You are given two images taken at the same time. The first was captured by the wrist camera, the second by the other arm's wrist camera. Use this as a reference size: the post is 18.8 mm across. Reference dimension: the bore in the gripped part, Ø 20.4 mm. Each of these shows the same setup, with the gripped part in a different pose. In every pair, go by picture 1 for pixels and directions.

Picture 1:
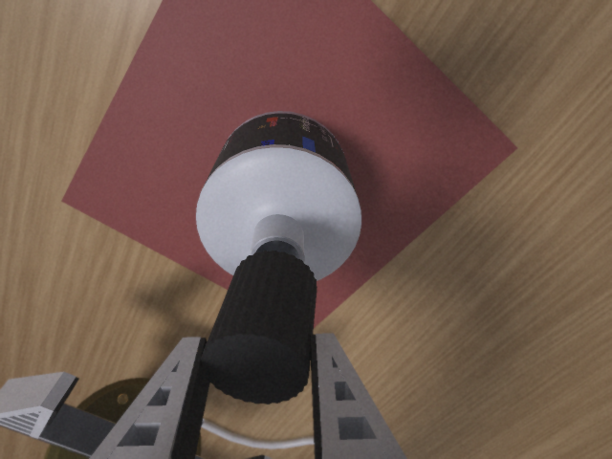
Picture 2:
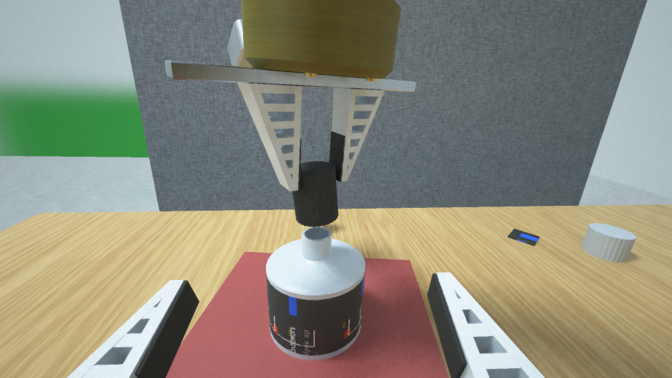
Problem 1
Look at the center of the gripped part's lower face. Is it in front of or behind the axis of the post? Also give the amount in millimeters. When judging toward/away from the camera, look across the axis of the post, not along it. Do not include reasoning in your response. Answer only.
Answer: 0.5 mm behind

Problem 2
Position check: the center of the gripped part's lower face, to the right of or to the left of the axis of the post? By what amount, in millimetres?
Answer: 0.0 mm
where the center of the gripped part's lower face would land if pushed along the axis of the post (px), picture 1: (277, 260)

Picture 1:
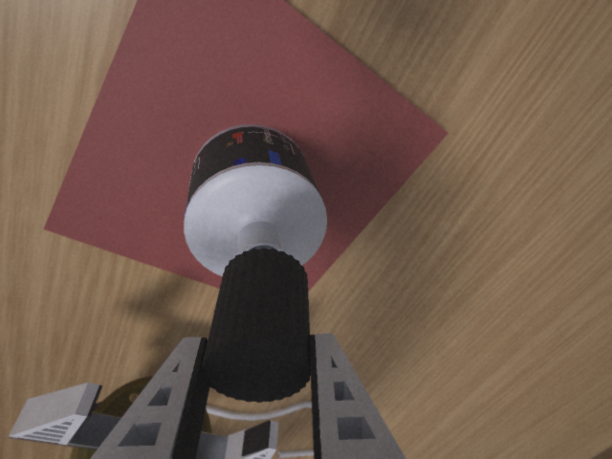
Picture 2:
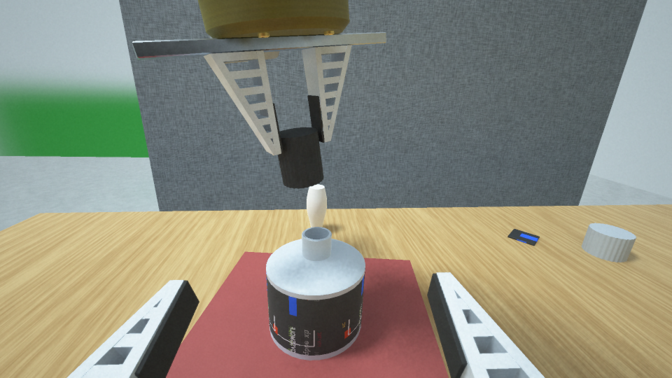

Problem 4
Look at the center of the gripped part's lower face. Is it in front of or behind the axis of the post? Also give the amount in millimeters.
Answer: 17.8 mm in front
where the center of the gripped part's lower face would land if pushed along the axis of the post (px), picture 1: (258, 224)

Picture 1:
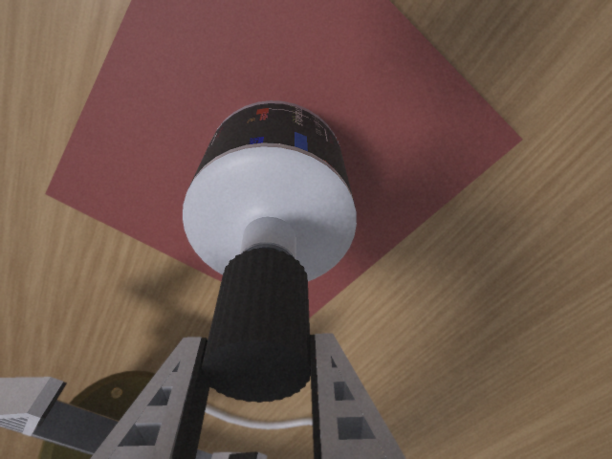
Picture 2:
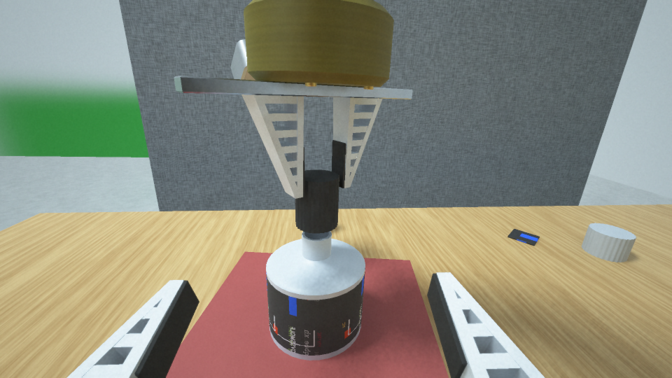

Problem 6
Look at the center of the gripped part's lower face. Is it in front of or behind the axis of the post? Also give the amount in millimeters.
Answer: 0.0 mm

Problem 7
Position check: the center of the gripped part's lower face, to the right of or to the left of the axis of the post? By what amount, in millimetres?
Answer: 0.0 mm
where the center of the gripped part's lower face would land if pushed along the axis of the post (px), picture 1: (266, 265)

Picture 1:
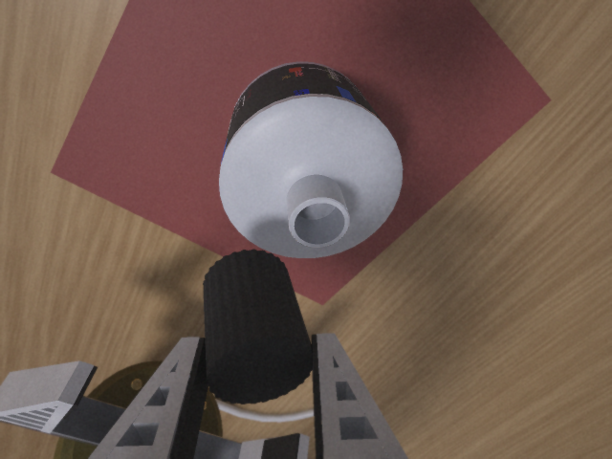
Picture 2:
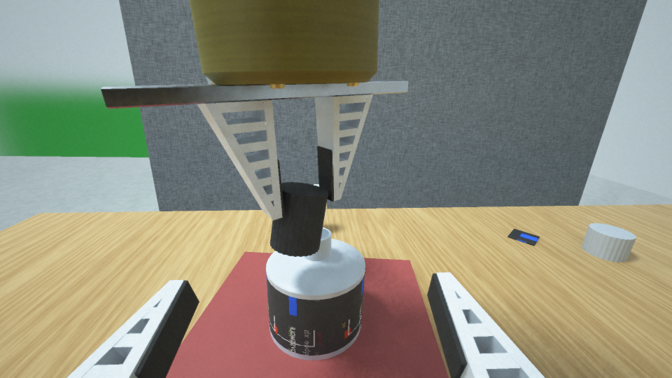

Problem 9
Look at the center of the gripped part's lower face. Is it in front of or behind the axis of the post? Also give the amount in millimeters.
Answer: 15.5 mm behind

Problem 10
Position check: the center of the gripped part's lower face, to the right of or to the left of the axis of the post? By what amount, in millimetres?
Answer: 23.2 mm left
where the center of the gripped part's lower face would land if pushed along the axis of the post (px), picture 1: (247, 267)

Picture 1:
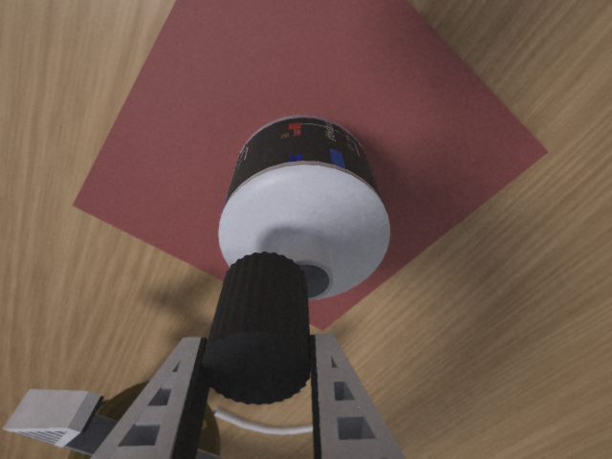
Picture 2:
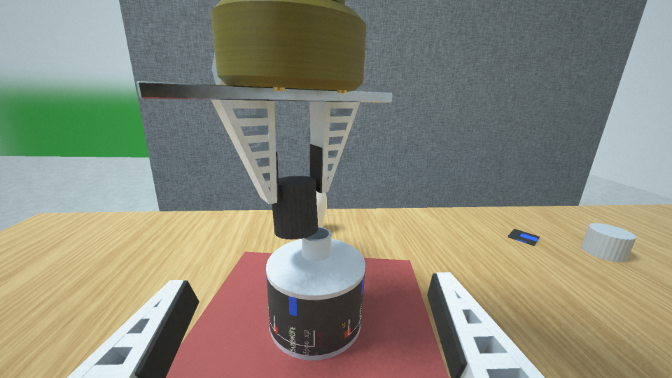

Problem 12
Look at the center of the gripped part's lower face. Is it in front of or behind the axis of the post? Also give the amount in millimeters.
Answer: 2.1 mm in front

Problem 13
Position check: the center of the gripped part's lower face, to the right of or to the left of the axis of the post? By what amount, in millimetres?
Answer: 12.8 mm left
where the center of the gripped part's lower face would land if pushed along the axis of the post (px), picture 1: (266, 276)

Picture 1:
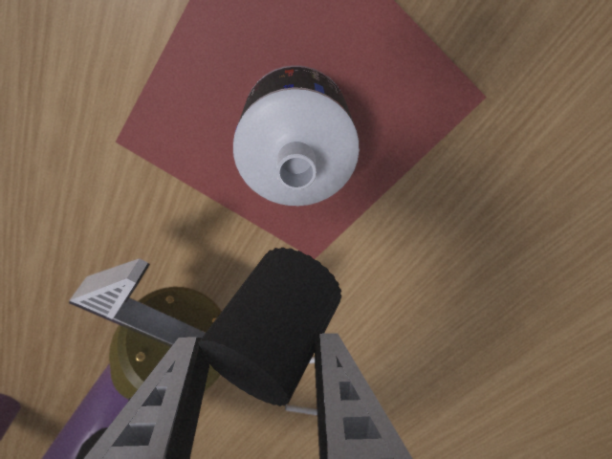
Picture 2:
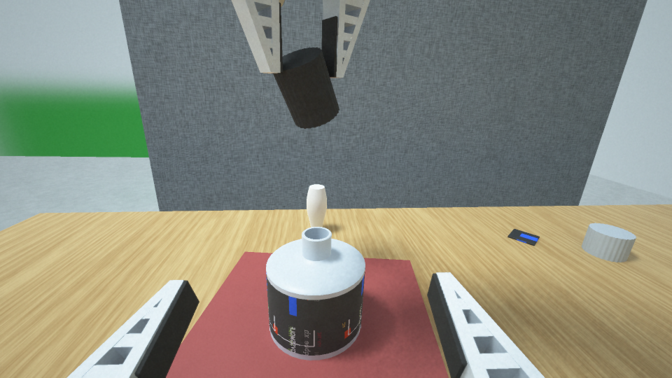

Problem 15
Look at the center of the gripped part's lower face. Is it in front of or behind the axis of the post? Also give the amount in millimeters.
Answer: 2.8 mm in front

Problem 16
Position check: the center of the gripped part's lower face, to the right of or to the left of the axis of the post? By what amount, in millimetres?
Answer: 1.2 mm right
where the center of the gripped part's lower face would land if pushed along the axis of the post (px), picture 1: (298, 167)
